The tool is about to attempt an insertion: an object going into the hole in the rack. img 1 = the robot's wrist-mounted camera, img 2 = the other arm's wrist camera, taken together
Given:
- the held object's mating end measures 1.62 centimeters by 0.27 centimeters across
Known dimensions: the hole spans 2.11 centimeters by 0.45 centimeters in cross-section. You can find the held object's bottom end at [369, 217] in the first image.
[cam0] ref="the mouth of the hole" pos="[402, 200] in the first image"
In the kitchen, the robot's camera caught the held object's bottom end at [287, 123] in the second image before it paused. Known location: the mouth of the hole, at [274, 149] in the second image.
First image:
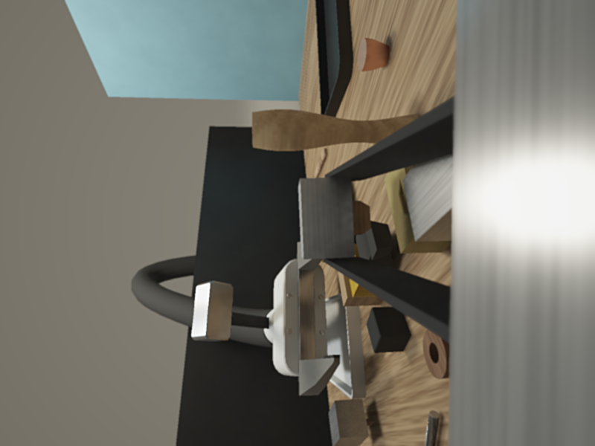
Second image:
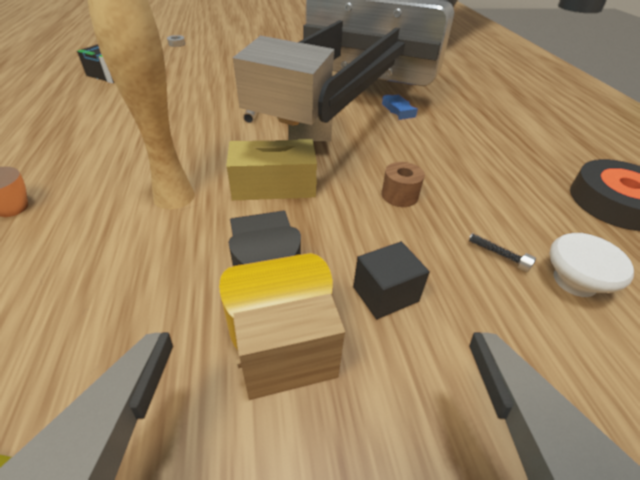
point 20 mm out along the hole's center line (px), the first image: [362, 201]
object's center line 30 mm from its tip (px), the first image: [307, 220]
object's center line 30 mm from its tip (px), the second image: [284, 60]
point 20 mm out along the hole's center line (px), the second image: [272, 112]
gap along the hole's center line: 16.3 mm
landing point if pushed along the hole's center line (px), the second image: [287, 152]
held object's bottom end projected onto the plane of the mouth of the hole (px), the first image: [402, 217]
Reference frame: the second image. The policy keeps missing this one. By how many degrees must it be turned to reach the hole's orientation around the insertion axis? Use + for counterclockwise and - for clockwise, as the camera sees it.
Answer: 26.3°
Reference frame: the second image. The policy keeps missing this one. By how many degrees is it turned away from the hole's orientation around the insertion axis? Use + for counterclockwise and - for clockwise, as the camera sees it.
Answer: -26.3°
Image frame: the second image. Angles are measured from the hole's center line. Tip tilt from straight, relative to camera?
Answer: 4.8° away from the camera.
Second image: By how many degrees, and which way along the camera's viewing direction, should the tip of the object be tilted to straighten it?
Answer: 4.8° toward the camera
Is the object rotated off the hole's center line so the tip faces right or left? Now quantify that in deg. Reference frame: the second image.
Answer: right, 0.5°
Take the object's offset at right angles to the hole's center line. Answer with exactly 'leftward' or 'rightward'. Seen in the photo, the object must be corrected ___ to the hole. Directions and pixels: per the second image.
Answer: leftward
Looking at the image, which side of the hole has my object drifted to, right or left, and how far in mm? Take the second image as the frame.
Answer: Right, 6.9 mm
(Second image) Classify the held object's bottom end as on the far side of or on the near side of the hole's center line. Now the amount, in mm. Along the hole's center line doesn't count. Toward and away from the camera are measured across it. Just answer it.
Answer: near side, 3.7 mm
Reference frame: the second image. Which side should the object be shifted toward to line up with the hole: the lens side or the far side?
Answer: the far side
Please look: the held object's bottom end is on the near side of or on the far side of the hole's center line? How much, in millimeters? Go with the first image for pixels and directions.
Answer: near side, 0.3 mm
